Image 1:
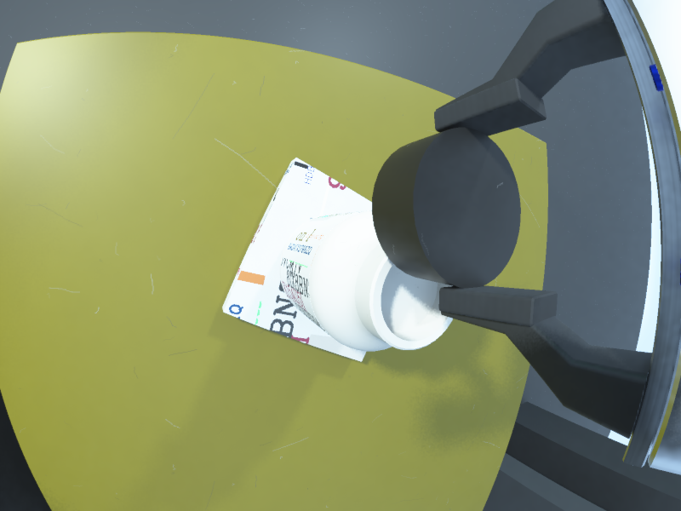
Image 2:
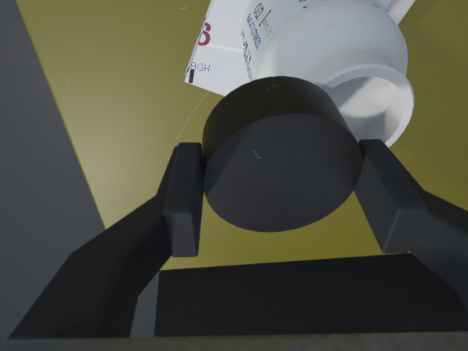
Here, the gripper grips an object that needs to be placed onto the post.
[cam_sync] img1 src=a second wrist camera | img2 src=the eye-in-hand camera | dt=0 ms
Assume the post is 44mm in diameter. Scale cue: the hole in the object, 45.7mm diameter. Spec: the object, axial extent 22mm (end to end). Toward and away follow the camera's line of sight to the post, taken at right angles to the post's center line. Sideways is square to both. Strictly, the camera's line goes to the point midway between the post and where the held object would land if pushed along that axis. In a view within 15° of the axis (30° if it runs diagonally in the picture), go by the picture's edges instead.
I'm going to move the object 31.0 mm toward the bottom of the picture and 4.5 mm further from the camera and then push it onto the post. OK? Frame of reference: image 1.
Yes. It's already straight, so go ahead.
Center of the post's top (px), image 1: (421, 295)
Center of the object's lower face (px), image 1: (431, 209)
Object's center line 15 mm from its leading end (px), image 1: (461, 208)
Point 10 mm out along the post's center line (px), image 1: (439, 300)
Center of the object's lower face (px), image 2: (271, 140)
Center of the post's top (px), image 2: (353, 123)
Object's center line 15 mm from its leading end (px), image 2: (278, 168)
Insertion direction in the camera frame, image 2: [-0.09, -0.68, 0.73]
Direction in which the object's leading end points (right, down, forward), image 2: [-0.09, -0.68, 0.73]
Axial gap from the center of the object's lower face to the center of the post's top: 5.1 mm
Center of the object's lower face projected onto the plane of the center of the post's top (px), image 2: (268, 132)
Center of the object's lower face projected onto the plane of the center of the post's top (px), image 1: (422, 210)
